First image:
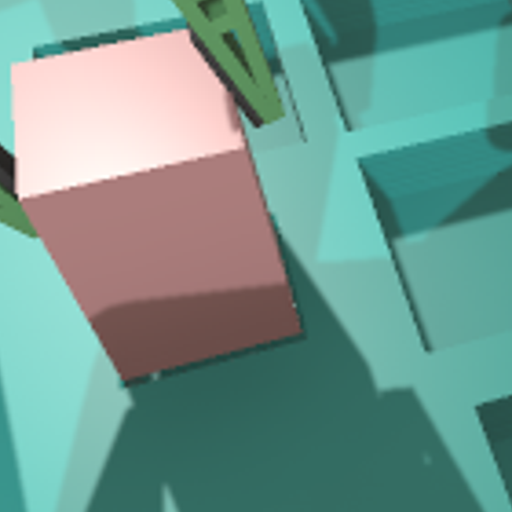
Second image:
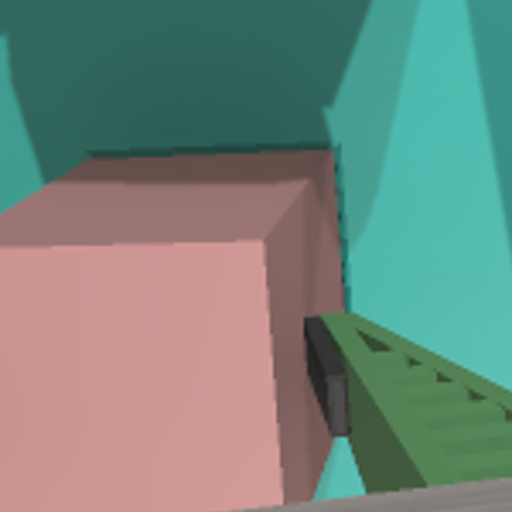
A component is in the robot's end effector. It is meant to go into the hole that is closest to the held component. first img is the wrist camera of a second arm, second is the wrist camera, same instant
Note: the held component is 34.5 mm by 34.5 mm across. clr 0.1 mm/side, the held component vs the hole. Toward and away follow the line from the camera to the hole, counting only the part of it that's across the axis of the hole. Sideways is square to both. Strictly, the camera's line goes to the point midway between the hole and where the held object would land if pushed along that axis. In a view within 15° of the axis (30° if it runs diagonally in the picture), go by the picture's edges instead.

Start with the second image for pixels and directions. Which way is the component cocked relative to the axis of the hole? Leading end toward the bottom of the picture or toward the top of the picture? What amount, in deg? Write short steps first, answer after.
Leading end at [218, 277]
30 mm back along its center line: [160, 349]
If it were straight, that would be at [160, 349]
The difference has a component of 0.0 px toward the top of the picture
At about 8.26 px/mm, that's 0.0 / 8.26 = 0.0 mm
Its rear end leans asin(0.0 / 30) = 0° that way
Answer: 0°

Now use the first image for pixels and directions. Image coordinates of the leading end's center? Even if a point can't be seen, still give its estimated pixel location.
[201, 291]

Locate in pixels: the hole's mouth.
[202, 295]

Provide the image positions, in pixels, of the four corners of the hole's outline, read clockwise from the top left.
[108, 257], [272, 217], [304, 336], [123, 385]

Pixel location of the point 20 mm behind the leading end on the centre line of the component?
[172, 223]

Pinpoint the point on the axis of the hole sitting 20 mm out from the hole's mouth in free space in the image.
[174, 227]

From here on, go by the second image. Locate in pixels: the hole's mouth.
[220, 275]

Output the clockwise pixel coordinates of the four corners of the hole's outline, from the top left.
[89, 156], [334, 147], [352, 394], [110, 396]

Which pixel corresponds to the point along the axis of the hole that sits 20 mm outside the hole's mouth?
[184, 319]

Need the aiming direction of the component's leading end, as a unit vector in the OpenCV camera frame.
[0.17, -0.11, 0.98]

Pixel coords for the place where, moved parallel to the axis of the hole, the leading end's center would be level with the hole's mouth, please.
[220, 275]

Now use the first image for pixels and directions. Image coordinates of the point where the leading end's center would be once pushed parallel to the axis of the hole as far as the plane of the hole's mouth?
[202, 295]
